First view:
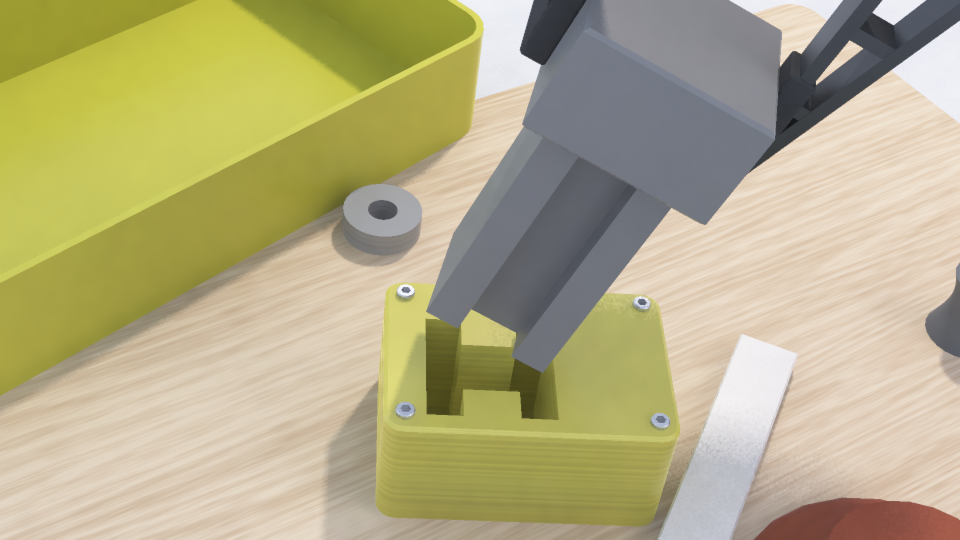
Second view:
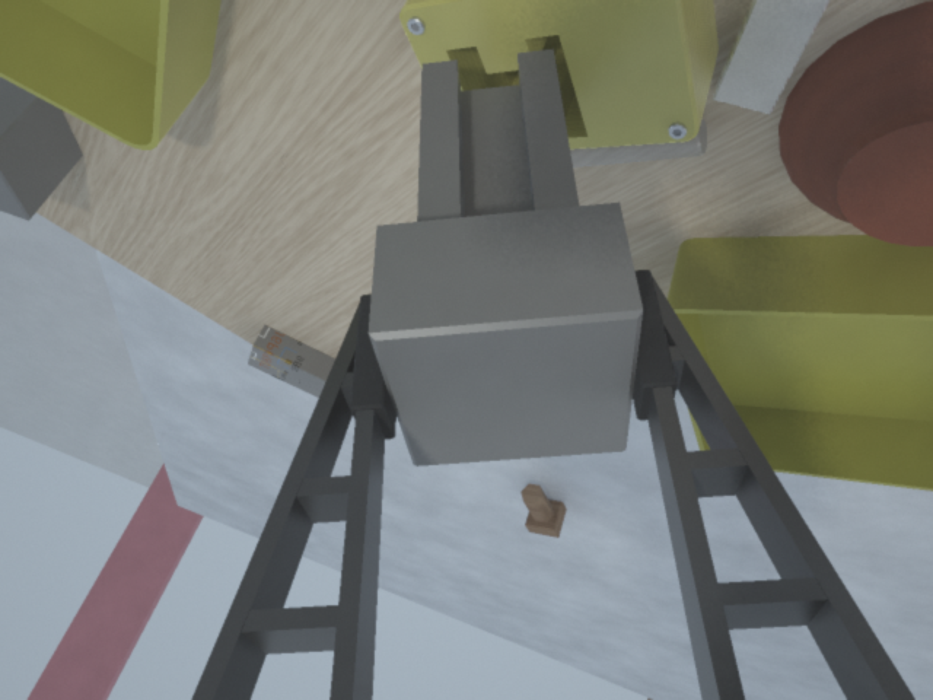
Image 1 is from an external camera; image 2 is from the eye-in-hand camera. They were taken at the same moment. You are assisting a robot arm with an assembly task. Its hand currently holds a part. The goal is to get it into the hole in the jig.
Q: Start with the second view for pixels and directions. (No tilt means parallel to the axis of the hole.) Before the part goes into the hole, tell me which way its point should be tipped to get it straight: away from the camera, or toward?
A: Toward
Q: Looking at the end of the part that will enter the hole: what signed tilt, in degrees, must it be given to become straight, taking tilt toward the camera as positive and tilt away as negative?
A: 13°
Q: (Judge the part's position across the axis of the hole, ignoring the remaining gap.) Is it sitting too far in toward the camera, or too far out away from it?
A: Too far in toward the camera
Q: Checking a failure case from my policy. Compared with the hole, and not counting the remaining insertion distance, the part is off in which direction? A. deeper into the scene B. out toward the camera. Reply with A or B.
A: B
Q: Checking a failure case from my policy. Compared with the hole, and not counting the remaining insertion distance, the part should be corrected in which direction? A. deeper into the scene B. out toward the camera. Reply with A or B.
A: A
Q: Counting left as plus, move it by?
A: -4.5 mm
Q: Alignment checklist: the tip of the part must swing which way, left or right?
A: right
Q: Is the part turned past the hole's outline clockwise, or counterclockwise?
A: clockwise
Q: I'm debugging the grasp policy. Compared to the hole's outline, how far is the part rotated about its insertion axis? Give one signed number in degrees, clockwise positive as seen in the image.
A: 14°
